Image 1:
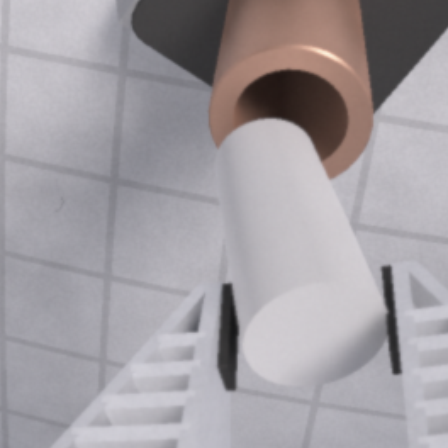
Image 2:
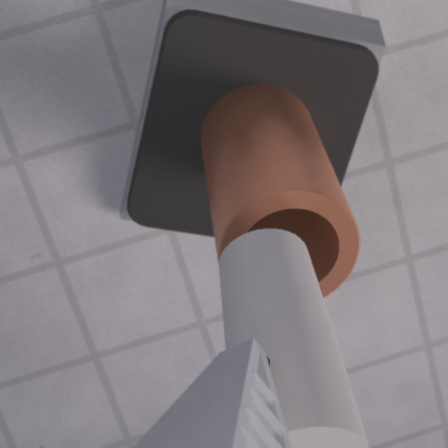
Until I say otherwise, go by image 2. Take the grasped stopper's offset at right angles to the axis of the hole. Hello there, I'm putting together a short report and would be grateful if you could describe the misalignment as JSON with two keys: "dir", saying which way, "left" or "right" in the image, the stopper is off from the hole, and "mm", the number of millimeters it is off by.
{"dir": "left", "mm": 5}
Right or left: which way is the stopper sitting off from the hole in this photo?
left
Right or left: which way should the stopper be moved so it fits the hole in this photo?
right
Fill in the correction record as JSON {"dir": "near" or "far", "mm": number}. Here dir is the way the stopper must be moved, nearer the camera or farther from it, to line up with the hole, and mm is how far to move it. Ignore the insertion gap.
{"dir": "far", "mm": 3}
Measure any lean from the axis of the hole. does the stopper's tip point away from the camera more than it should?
no
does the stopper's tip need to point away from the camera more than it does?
yes
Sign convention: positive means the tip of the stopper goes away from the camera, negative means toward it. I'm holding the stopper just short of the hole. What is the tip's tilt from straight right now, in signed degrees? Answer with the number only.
-12
